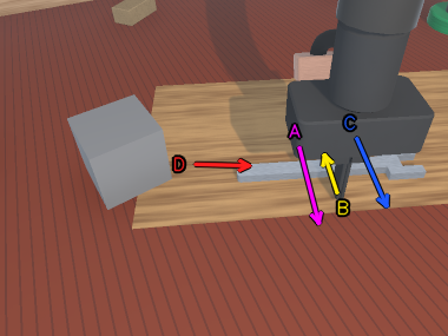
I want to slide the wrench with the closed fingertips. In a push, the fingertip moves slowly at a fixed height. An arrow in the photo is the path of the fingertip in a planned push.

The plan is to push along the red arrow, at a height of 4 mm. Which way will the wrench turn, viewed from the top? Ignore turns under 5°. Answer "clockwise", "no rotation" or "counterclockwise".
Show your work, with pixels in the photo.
The push goes from (195, 164) to (249, 165).
In the photo, it goes mostly right.
The center of mass is at (337, 167).
The push's line passes through the center of mass.
Pushing right, through the center of mass, slides it with almost no turn.
Answer: no rotation
